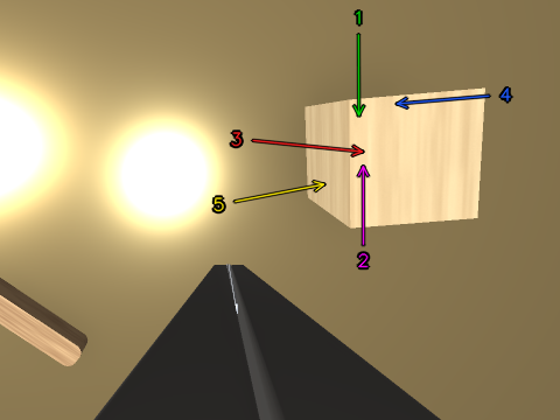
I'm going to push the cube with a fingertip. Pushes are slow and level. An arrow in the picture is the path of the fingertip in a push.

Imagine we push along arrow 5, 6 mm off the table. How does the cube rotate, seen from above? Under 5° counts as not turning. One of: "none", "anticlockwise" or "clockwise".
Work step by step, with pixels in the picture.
The push goes from [234, 201] to [323, 184].
In the picture, it goes mostly right.
The center of mass is at [378, 154]. Projected to the push's height, it's at [356, 150].
The push's line passes below the center of mass.
Pushing right, below the center of mass, turns it counterclockwise.
Answer: anticlockwise
